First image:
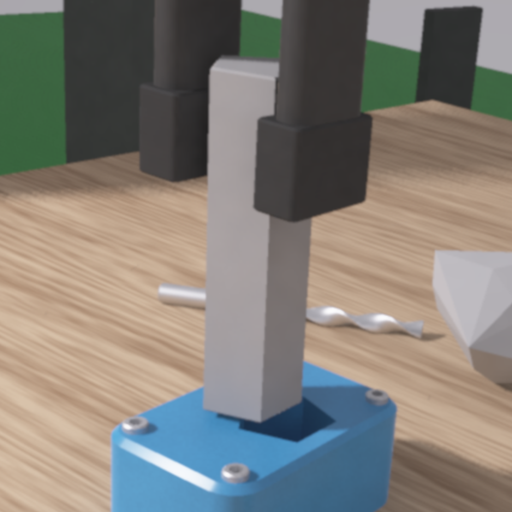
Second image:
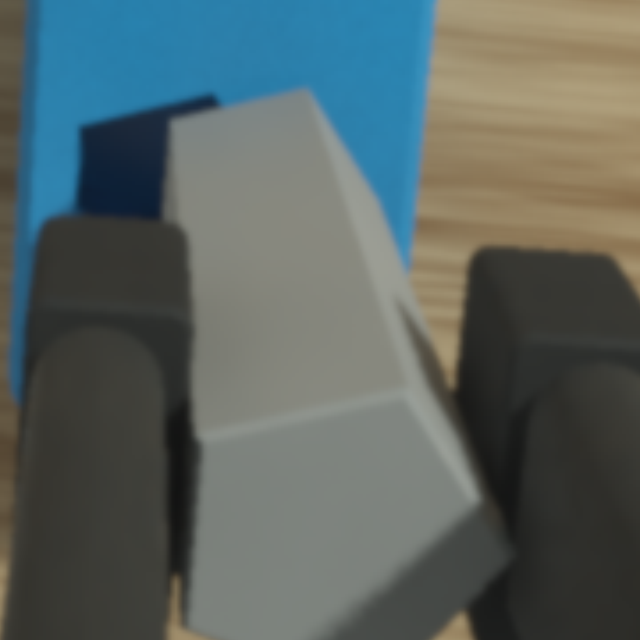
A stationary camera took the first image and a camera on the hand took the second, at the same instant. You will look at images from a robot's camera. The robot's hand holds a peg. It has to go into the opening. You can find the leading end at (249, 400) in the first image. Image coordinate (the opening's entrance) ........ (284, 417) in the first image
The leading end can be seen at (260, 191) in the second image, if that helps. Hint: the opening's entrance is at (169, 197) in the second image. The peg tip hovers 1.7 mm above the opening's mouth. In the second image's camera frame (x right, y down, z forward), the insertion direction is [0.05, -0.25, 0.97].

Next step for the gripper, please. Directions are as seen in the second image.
Shift the peg 0.009 m left. Then slide it straight in.
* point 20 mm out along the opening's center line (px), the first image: (290, 331)
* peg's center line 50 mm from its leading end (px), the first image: (258, 174)
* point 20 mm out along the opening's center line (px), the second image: (172, 269)
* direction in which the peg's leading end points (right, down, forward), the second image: [0.04, -0.24, 0.97]
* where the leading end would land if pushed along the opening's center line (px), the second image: (259, 186)
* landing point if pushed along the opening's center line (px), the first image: (249, 407)
